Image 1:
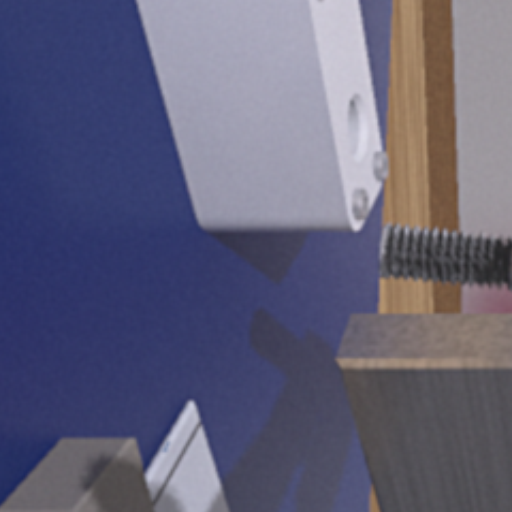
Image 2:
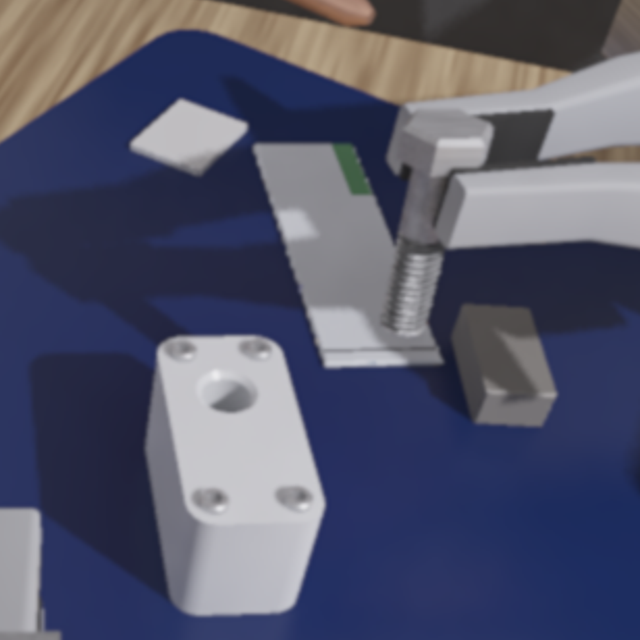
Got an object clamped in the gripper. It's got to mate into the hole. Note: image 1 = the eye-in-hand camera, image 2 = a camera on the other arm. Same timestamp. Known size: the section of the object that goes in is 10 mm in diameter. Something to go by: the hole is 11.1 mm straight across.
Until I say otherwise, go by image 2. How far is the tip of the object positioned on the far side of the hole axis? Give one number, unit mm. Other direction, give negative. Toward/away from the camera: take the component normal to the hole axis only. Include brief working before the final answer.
Image 2: tip at [402, 325], hole at [227, 391]
Image 1: tip at [383, 250], hole at [357, 127]
Let g be the gap along the axis, d the offset away from image 2's camera, and s the offset to the right in image 2
s ≈ 32.6 mm
In image 2 it looks 20.5 mm out along the axis: 0.75 g + 0.66 d - 0.05 s = 20.5
In image 1 it looks 20.8 mm across the axis (down is positive): 1.0 d + 0.06 s = 20.8
Solving: g = 12.9 mm, d = 18.8 mm
Final answer: 18.8
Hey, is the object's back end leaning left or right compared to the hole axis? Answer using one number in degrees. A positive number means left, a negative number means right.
4
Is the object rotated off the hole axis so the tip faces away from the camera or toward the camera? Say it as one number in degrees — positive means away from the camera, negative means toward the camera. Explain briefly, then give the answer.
Tip at [402, 325]
30 mm back along its center line: [432, 194]
If it were straight, that would be at [440, 205]
The difference has a component of 10.0 px away from the camera
At about 2.81 px/mm, that's 10.0 / 2.81 = 3.6 mm
Its back end leans asin(3.6 / 30) = 7° that way, so its tip points toward the camera
Final answer: -7
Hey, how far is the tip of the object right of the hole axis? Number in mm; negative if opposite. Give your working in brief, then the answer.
Tip at [402, 325], hole at [227, 391]
Gap along the axis ≈ 13.0 mm
Pushed straight in, it lands at [387, 370]
Its miss has a component of 149.8 px right
Scale that way ≈ 4.6 px/mm
Offset = 149.8 / 4.6 = 32.6 mm
Final answer: 32.6
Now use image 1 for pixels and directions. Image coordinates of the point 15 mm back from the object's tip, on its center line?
[472, 259]
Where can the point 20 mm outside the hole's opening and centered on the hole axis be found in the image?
[458, 127]
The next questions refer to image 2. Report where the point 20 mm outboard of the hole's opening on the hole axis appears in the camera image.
[241, 318]
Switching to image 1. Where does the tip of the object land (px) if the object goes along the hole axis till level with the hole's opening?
[308, 250]
